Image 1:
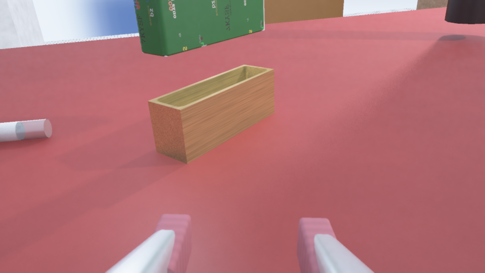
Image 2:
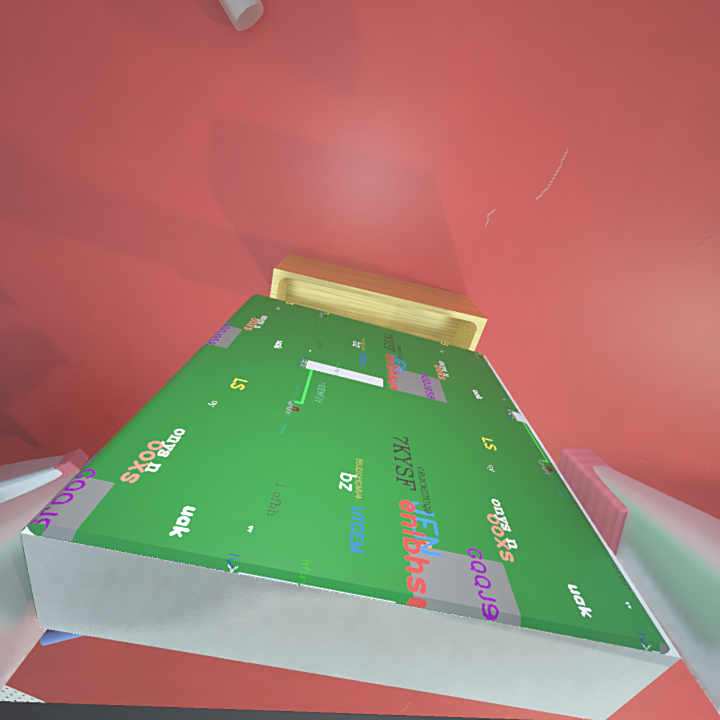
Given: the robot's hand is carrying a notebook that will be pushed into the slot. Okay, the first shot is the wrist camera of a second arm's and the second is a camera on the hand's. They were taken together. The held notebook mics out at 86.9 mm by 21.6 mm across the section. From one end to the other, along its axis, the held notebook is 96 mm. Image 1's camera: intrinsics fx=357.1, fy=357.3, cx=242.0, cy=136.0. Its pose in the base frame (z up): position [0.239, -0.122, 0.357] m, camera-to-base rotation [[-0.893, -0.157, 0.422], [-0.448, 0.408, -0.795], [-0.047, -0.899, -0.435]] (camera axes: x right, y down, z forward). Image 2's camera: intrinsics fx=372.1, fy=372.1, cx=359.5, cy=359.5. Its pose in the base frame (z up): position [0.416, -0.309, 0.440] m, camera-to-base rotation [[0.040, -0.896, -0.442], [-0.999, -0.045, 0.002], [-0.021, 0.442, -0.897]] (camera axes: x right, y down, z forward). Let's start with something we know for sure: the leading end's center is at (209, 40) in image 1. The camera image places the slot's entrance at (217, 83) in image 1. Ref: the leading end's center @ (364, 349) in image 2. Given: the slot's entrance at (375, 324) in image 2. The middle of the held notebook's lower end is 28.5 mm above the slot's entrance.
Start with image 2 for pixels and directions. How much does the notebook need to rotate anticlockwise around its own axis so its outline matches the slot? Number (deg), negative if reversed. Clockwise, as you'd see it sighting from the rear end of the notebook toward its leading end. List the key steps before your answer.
Across its leading end, its midline runs from (247, 320) to (473, 378)
Matched to the slot, that would run from (247, 323) to (474, 374)
So it's rolled about 2° clockwise
=> 2
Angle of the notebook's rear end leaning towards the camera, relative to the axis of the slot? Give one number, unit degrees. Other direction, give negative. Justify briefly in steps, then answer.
If it were straight, the notebook would be seen about 25° from end-on
It's seen about 25° from end-on
Its rear end leans 25 - 25 = 0°
=> 0
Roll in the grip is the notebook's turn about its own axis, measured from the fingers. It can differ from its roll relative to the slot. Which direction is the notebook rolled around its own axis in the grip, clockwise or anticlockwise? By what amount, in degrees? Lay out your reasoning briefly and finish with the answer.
Across its leading end, its midline runs from (247, 320) to (473, 378)
Square in the fingers, that would run from (247, 347) to (481, 352)
So it's rolled about 14° clockwise
=> 14° clockwise
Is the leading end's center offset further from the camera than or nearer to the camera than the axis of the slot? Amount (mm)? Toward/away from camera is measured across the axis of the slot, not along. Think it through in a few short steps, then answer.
Image 2: leading end at (364, 349), slot at (375, 324)
Image 1: leading end at (209, 40), slot at (217, 83)
Let g be the gap along the axis, d the offset away from image 2's camera, and s the offset to the right in image 2
s ≈ -4.4 mm
In image 2 it looks 9.2 mm out along the axis: 0.35 g + 0.93 d + 0.04 s = 9.2
In image 1 it looks 26.2 mm out along the axis: 0.96 g - 0.14 d + 0.26 s = 26.2
Solving: g = 28.4 mm, d = -0.6 mm
=> 0.6 mm nearer
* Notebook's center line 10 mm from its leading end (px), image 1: (208, 23)
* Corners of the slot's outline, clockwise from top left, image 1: (154, 100), (244, 65), (269, 69), (180, 107)
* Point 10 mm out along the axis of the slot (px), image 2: (375, 332)
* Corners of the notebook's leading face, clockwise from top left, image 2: (251, 293), (484, 355), (463, 399), (244, 344)
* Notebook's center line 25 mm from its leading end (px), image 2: (363, 383)
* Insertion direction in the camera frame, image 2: [0.02, -0.44, 0.90]
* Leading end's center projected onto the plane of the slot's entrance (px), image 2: (364, 322)
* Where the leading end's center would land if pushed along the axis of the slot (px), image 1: (213, 85)
